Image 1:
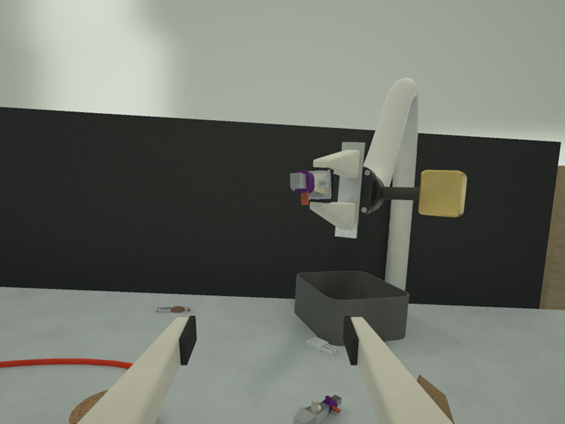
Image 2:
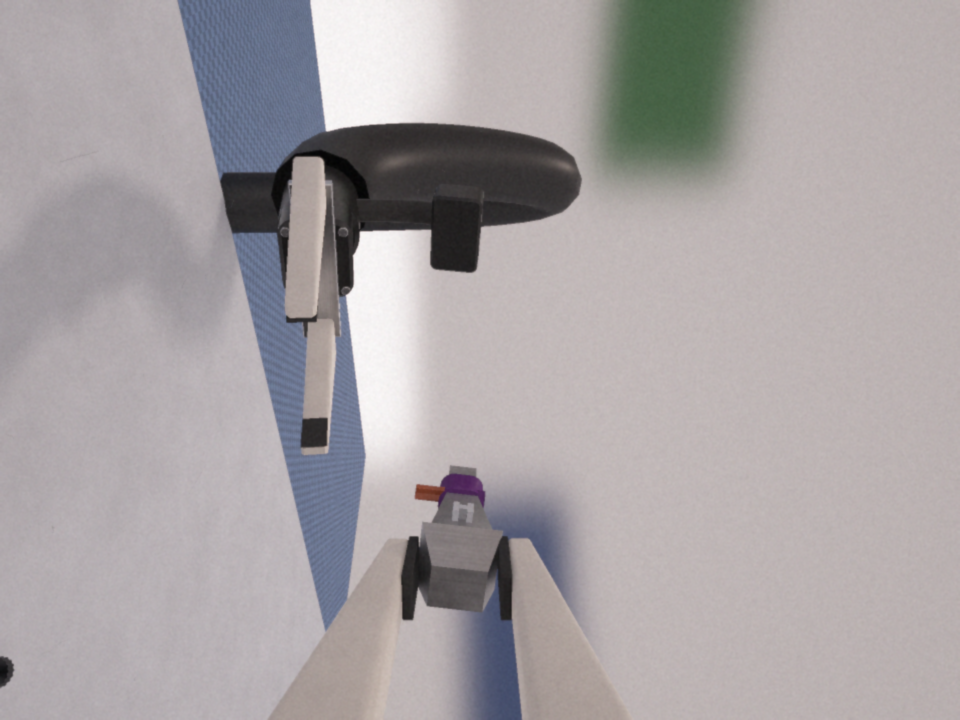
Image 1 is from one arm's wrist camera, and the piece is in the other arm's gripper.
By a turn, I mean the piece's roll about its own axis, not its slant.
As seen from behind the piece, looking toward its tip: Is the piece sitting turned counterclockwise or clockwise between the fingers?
clockwise
